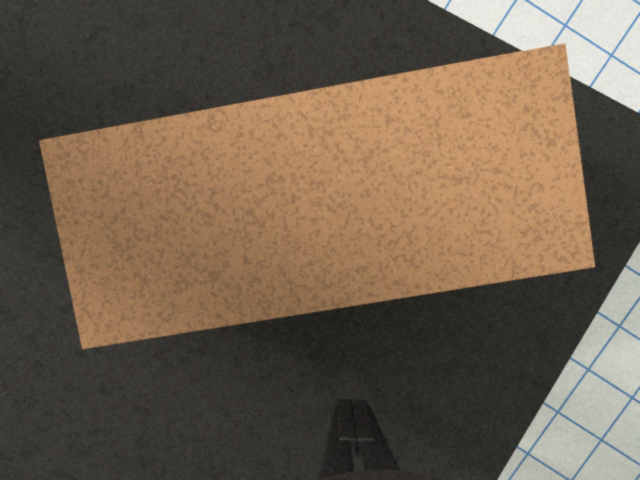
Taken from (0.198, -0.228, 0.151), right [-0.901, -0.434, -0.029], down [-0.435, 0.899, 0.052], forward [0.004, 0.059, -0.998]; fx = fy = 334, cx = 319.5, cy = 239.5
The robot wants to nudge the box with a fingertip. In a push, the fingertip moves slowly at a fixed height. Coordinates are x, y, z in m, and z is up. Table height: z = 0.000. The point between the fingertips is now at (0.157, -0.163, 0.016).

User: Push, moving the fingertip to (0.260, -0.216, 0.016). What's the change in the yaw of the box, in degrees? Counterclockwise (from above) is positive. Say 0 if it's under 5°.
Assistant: -33

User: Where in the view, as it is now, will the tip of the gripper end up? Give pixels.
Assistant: (179, 183)

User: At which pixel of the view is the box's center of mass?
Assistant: (317, 207)

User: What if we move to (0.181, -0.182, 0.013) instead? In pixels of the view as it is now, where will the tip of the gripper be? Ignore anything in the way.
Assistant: (318, 339)
